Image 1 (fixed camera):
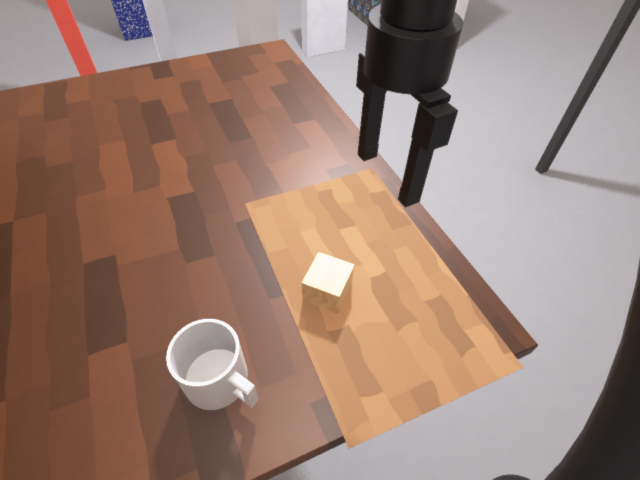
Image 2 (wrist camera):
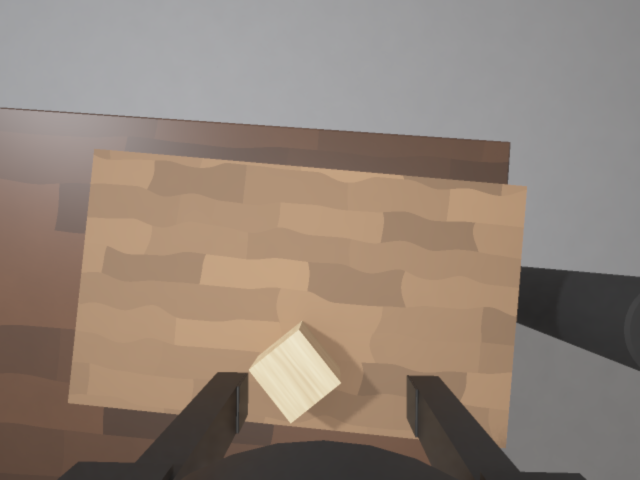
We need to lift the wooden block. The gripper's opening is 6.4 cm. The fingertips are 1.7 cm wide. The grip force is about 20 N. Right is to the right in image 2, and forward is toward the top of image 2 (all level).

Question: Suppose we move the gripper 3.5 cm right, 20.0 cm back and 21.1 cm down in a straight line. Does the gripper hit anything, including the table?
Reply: Yes.
